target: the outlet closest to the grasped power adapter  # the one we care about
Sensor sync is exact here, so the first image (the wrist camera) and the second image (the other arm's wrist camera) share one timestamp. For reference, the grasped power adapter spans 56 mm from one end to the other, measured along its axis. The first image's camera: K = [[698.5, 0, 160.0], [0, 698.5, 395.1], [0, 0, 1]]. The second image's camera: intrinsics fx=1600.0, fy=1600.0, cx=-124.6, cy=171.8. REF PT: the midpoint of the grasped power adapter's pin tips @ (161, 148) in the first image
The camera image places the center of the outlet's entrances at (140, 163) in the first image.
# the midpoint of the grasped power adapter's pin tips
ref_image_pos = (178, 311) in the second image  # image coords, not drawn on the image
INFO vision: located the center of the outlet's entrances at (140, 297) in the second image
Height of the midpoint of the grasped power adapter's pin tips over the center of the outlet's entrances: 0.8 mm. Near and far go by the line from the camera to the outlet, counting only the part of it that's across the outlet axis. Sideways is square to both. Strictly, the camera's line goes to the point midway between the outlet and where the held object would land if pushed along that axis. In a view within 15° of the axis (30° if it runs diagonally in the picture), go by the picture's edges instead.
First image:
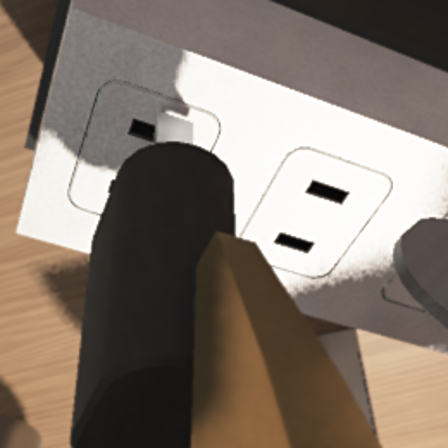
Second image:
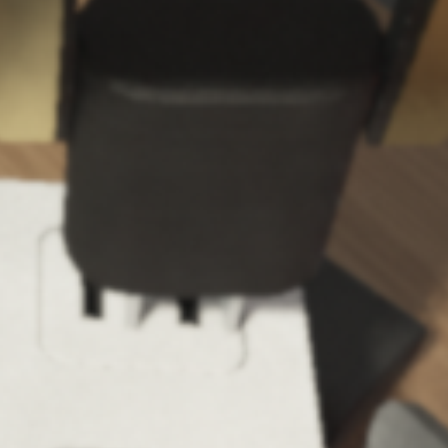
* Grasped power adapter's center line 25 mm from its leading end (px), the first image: (157, 255)
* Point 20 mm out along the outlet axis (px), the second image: (167, 207)
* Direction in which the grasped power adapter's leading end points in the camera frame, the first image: [0.03, -0.85, 0.53]
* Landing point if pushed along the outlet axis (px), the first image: (161, 145)
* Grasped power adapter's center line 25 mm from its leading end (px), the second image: (198, 200)

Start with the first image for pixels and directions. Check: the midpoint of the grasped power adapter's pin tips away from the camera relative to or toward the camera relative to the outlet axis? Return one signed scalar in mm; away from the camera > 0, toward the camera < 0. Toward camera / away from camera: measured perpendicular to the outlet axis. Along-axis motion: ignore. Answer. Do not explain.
-3.9

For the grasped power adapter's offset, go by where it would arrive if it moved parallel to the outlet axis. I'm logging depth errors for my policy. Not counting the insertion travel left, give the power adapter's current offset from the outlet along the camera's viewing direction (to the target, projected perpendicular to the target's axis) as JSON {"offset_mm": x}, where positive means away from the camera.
{"offset_mm": -3.9}
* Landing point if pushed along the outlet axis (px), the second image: (176, 314)

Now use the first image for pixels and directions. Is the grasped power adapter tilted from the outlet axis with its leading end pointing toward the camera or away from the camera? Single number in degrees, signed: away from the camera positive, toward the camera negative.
-6

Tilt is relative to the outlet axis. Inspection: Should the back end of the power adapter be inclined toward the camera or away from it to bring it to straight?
The back end should be inclined 6° toward the camera.
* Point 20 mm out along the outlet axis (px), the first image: (136, 237)
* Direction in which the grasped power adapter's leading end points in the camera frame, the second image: [0.06, 0.60, 0.80]

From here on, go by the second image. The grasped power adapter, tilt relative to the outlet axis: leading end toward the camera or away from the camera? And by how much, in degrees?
3° away
